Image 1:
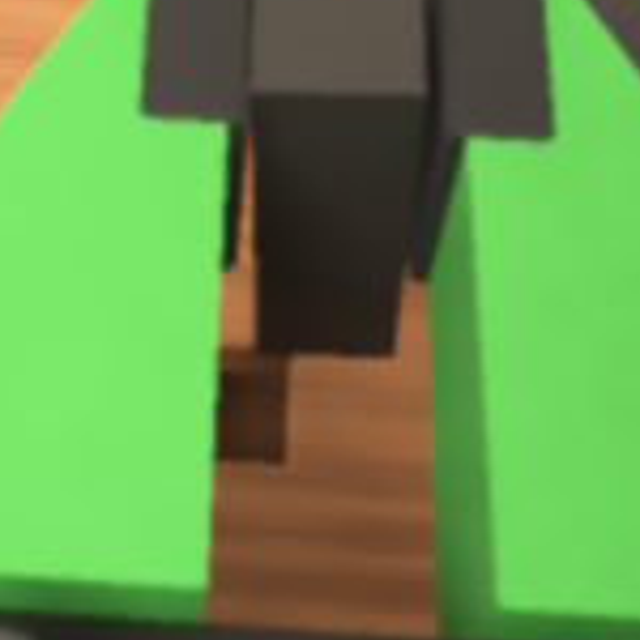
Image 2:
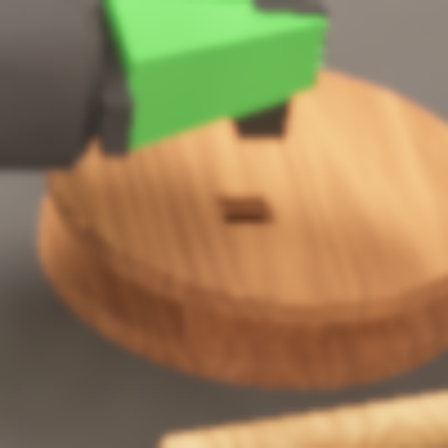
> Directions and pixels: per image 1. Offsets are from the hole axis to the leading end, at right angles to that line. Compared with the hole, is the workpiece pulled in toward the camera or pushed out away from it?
Pulled in

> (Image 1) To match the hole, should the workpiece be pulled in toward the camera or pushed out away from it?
Pushed out

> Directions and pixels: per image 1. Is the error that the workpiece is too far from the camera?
No

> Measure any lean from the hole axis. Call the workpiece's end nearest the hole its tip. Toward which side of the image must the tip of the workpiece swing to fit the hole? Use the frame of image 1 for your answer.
Left

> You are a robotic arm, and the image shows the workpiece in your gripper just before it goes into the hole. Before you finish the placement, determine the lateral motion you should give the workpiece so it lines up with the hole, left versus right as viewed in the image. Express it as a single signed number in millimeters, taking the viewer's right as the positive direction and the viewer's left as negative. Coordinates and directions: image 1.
-6.5 mm

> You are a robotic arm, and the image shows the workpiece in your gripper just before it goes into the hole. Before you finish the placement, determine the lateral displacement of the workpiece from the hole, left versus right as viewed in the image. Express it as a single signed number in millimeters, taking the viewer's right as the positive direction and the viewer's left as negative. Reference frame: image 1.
+6.5 mm

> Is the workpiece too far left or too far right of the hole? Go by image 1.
right
